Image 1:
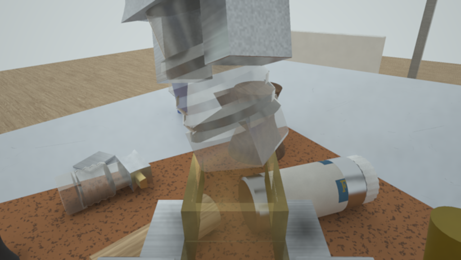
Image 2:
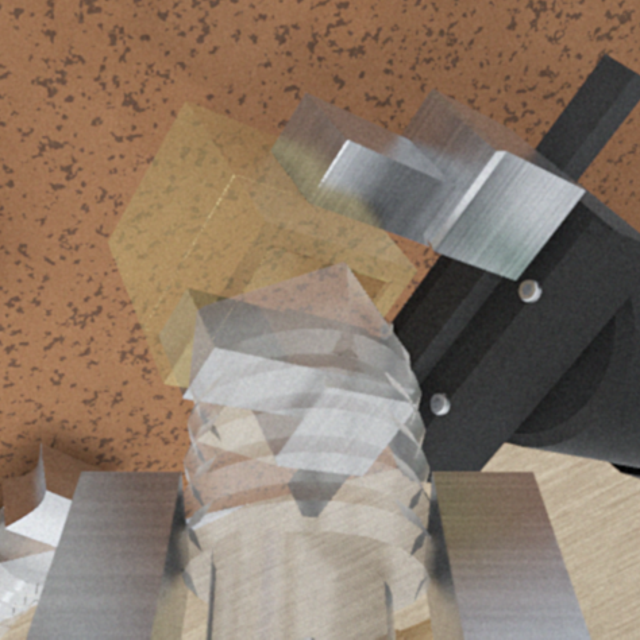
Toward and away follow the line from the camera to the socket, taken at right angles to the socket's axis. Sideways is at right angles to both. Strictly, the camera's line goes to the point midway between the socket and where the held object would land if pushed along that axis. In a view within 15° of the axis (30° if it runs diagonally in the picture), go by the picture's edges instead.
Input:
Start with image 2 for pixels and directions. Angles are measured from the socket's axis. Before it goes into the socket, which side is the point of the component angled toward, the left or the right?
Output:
It's angled toward the right.
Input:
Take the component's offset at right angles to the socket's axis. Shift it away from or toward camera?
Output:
Away
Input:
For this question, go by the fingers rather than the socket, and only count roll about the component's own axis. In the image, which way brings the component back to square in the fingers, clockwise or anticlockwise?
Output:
clockwise
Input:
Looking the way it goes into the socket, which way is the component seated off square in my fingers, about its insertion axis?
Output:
Counterclockwise
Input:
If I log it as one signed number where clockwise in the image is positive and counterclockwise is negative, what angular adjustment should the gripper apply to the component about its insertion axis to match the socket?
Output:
-28°
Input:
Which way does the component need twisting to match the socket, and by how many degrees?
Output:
Counterclockwise, 28°
